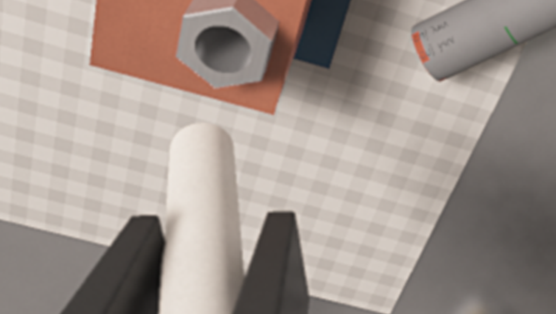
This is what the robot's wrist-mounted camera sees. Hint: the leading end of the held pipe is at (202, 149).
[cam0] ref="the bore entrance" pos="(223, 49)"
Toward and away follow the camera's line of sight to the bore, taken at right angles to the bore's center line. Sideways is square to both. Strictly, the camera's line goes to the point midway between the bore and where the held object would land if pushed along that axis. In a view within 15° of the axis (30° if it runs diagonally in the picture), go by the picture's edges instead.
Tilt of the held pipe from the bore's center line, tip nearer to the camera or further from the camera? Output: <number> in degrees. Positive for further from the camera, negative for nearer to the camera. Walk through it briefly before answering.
Tip at (202, 149)
30 mm back along its center line: (203, 236)
If it were straight, that would be at (156, 256)
The difference has a component of 28.3 px nearer to the camera
At about 3.94 px/mm, that's 28.3 / 3.94 = 7.2 mm
Its back end leans asin(7.2 / 30) = 14° that way, so its tip points further from the camera
Final answer: 14
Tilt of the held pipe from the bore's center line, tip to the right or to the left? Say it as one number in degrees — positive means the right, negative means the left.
-11
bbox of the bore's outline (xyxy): [194, 25, 251, 73]
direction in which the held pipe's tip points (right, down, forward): [-0.29, -0.43, 0.86]
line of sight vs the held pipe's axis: 30 degrees
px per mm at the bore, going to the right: 4.2
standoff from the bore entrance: 38.0 mm
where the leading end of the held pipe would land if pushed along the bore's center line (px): (243, 54)
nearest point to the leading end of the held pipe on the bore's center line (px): (177, 144)
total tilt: 18 degrees
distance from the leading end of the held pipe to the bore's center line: 5.2 mm
